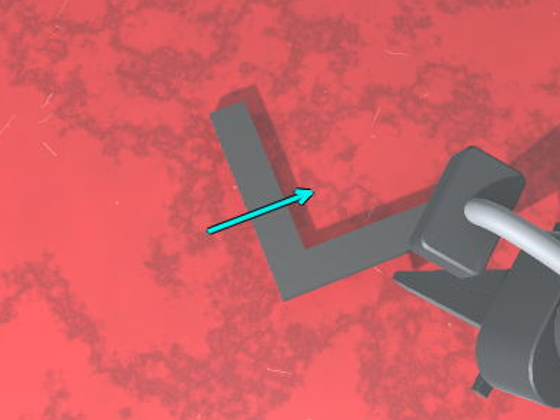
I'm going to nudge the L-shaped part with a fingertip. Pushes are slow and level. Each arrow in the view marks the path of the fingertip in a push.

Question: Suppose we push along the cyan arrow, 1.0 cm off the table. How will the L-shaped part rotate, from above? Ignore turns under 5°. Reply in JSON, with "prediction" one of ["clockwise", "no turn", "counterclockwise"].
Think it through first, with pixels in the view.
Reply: The push goes from (209, 231) to (309, 192).
In the view, it goes mostly right.
The center of mass is at (314, 217).
The push's line passes above the center of mass.
Pushing right, above the center of mass, turns it clockwise.
Answer: {"prediction": "clockwise"}
